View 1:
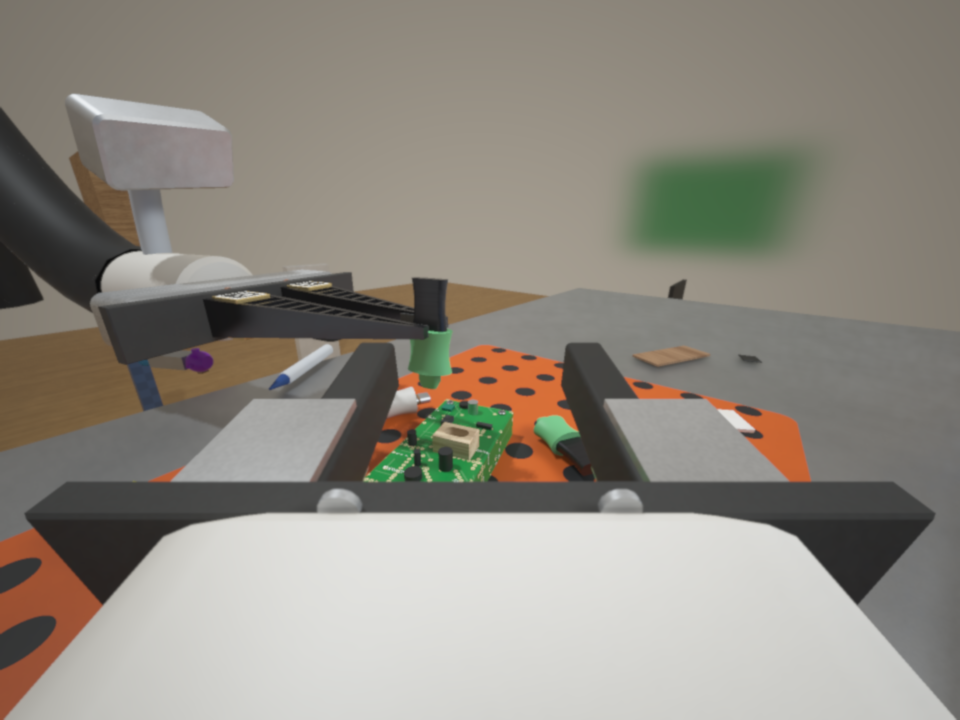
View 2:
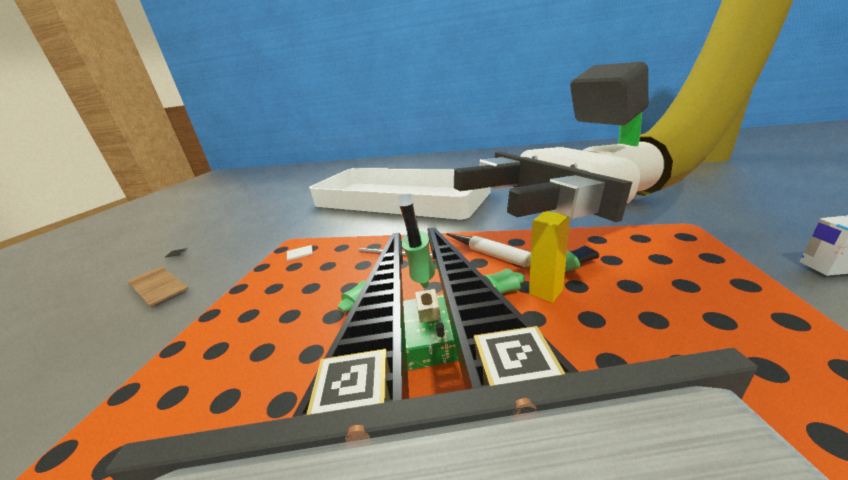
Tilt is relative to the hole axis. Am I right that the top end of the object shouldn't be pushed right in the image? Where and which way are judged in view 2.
No
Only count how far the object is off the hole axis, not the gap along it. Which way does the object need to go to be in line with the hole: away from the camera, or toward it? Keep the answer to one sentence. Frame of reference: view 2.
It needs to go away from the camera.
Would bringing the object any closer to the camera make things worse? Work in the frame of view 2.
Yes
